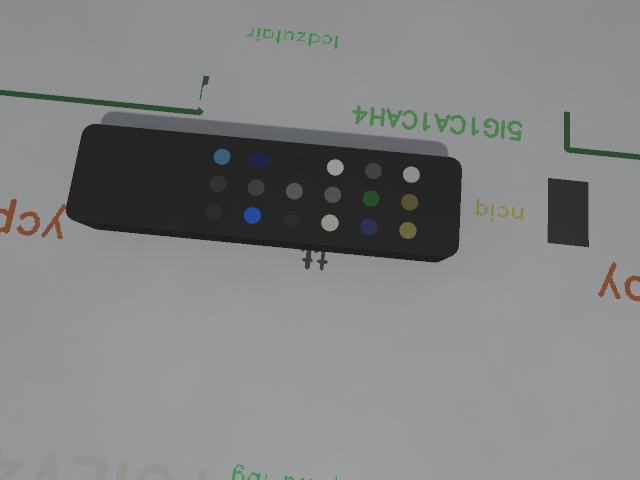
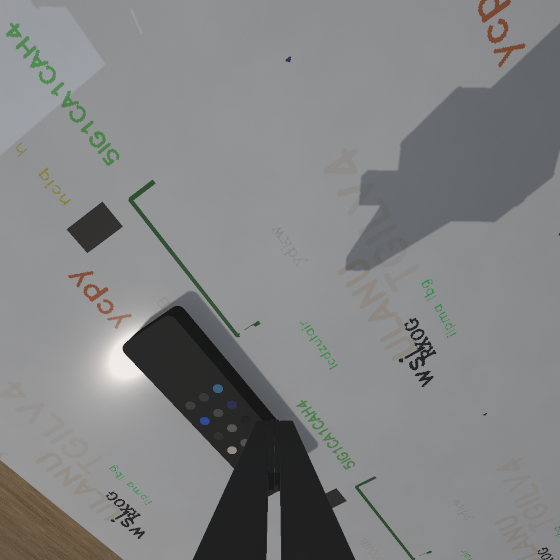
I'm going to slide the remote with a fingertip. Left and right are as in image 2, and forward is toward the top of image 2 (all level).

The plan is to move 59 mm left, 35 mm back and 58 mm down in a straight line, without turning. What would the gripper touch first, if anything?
Nothing
